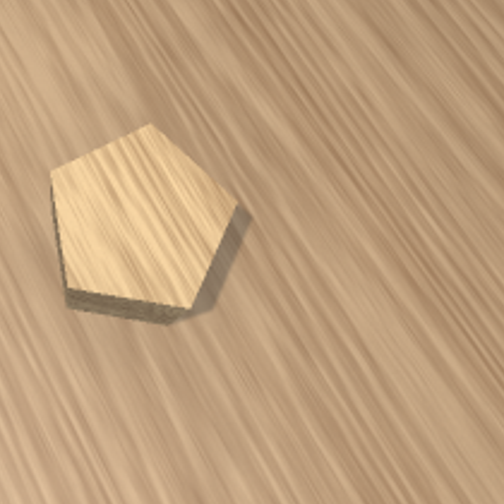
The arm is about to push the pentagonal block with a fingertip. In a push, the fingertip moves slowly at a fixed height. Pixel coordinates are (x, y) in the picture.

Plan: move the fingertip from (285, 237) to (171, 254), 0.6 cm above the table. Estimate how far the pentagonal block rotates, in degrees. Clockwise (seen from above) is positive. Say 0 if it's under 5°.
0
